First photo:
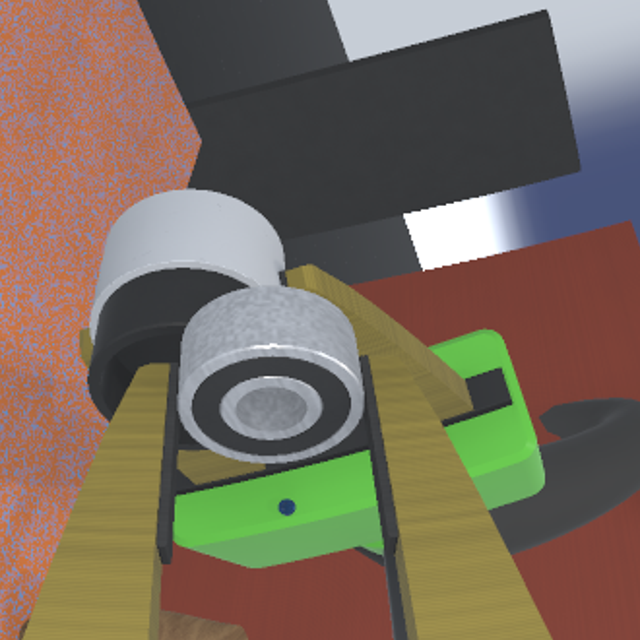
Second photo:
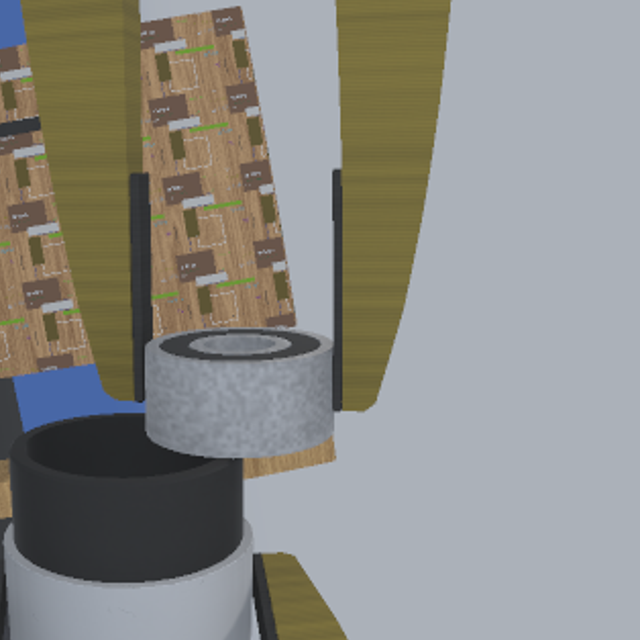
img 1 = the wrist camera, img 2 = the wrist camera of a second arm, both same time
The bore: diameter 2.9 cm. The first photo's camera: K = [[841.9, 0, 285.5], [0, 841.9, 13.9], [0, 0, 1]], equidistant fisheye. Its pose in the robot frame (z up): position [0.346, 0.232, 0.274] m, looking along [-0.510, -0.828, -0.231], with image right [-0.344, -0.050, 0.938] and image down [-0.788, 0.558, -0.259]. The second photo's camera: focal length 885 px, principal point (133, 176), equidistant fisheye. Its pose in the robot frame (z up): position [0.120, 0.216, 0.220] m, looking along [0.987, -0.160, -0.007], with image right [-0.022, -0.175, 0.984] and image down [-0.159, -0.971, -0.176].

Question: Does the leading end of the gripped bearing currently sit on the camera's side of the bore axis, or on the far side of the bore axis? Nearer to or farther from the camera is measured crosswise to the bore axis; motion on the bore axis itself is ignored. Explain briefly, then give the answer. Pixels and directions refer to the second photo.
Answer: The second photo: leading end at (240, 428), bore at (126, 443)
The first photo: leading end at (268, 349), bore at (185, 393)
Let g be the gap along the axis, d the offset away from the second photo's camera, and s the offset to the right in the second photo
s ≈ 16.6 mm
In the second photo it looks 1.7 mm out along the axis: 0.95 g + 0.3 d - 0.02 s = 1.7
In the first photo it looks -8.0 mm out along the axis: 0.75 g - 0.61 d - 0.26 s = -8.0
Solving: g = 0.2 mm, d = 6.2 mm
Final answer: Far side
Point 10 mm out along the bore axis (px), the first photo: (182, 438)
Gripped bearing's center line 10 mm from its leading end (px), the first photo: (270, 395)
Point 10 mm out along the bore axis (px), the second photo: (124, 376)
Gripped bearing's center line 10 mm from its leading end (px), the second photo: (240, 363)
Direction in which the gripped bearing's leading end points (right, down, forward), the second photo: [0.02, 1.00, 0.01]
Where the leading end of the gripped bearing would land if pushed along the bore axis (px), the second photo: (240, 429)
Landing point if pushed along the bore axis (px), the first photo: (268, 349)
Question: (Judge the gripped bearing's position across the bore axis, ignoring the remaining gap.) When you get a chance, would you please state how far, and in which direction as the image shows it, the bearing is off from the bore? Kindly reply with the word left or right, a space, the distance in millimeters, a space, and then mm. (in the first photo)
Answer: right 13.6 mm
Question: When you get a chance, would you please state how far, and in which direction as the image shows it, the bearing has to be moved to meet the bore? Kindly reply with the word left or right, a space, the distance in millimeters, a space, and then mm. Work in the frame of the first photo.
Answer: left 13.6 mm
